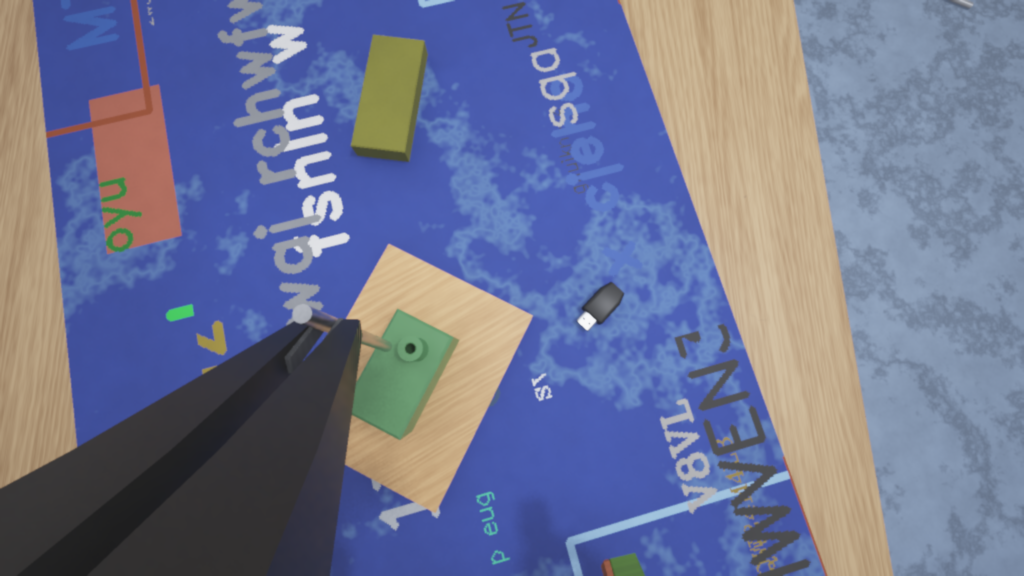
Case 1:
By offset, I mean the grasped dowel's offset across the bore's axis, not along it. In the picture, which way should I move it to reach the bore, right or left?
right
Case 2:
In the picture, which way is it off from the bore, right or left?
left
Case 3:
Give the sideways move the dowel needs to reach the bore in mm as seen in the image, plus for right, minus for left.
+4.0 mm
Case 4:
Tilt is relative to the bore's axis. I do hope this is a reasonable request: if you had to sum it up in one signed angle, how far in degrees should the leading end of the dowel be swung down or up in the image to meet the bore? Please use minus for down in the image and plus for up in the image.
+3.5°
